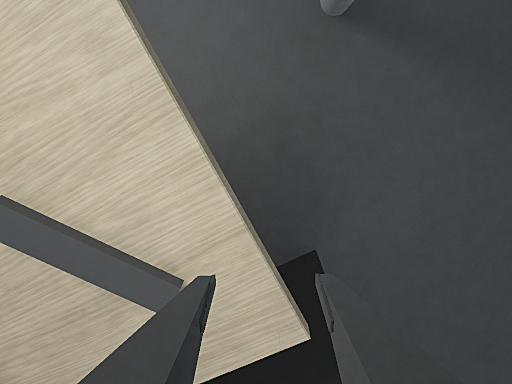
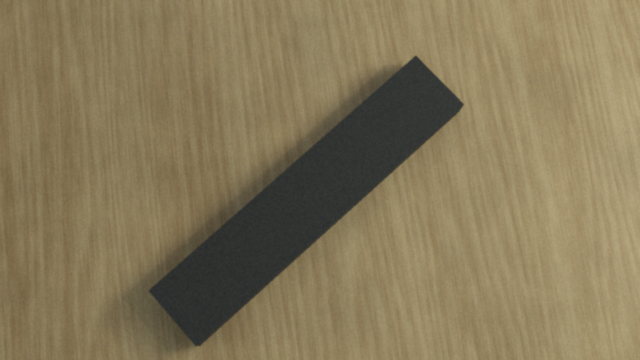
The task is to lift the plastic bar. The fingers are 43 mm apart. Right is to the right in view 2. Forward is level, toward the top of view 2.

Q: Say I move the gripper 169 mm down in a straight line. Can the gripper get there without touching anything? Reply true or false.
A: true
